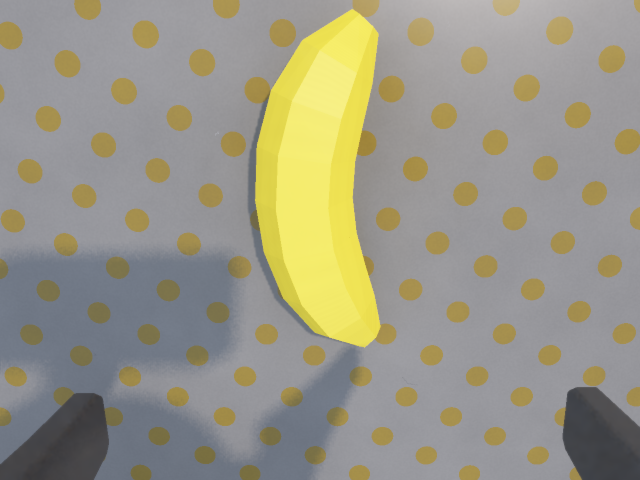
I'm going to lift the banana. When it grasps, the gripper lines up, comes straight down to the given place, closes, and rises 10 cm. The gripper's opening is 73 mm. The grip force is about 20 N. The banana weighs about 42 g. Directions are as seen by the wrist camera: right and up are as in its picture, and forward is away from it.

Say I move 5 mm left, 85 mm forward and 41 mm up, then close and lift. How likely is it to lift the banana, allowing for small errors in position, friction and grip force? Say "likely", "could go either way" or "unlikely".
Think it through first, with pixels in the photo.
Open fingertips: (191, 201) and (430, 196)
Their height above the table: 10 mm
Way in: clear.
The fingers overlap it by 15 mm from their tips.
Width at the pads: 29 mm
Once gripped, the pads press on it head-on.
Weight: about 42 g
Center of mass: (318, 197), 4 mm horizontally from the middle of where it's gripped
The pads can hold that.
Answer: likely
